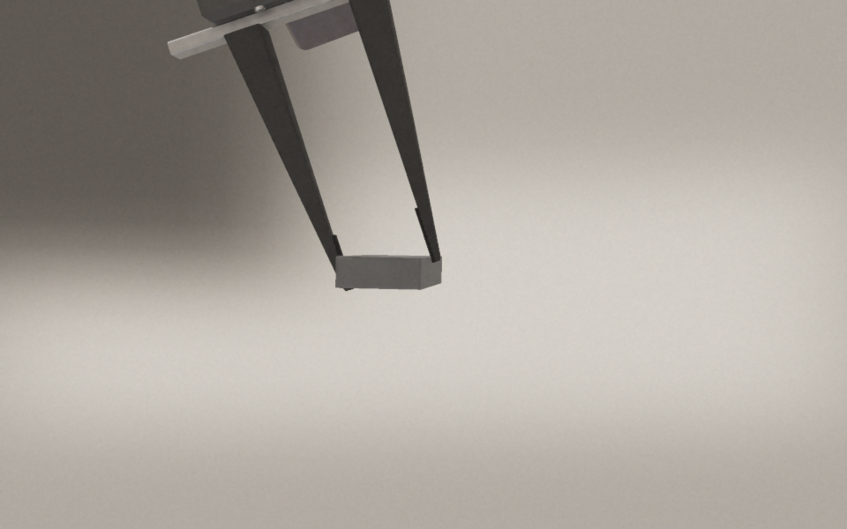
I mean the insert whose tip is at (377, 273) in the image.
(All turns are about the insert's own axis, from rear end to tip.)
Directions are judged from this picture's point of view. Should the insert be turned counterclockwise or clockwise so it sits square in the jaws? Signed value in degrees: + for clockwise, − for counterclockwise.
-19
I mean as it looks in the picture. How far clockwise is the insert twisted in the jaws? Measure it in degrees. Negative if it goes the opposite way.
19
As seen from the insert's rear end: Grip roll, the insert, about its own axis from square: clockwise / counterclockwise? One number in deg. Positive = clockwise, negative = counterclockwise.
-19
